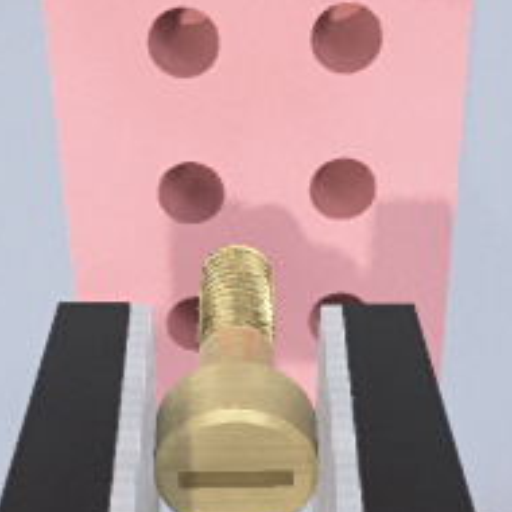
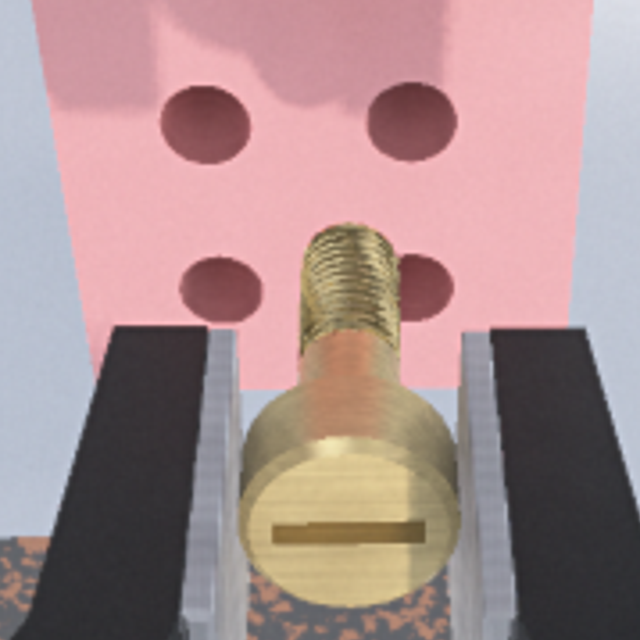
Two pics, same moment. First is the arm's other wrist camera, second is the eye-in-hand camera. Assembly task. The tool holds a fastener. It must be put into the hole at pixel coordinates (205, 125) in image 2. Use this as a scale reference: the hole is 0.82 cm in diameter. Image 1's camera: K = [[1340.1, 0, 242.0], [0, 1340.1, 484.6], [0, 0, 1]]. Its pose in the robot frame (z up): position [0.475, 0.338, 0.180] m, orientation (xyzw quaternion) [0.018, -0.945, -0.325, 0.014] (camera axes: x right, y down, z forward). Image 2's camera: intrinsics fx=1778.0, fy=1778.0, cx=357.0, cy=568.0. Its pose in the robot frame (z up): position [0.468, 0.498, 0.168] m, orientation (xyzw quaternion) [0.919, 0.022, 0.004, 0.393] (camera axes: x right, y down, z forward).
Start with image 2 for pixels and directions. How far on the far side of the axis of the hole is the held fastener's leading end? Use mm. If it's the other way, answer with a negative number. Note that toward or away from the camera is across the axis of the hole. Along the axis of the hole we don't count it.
-1.4
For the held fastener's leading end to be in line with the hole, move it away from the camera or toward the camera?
away
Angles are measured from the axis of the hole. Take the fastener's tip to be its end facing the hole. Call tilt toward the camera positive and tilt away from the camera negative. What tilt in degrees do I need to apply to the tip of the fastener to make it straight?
+4°
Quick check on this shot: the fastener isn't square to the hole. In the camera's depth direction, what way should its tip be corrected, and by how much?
Toward the camera, 4°
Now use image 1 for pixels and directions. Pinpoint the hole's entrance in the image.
(342, 189)
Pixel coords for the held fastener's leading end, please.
(236, 273)
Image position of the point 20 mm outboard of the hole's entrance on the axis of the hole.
(356, 269)
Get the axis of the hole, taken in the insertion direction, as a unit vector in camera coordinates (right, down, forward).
[-0.02, -0.62, 0.79]
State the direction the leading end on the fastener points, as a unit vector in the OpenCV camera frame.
[0.00, -0.67, 0.74]
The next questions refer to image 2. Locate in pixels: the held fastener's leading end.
(349, 262)
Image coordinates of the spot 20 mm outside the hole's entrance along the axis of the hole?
(188, 260)
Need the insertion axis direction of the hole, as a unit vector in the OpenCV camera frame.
[0.01, -0.72, 0.69]
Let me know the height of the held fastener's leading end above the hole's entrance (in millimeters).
20.3
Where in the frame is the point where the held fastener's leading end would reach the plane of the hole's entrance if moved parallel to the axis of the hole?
(352, 124)
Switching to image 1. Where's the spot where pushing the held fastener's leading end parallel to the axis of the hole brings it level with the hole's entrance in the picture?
(234, 191)
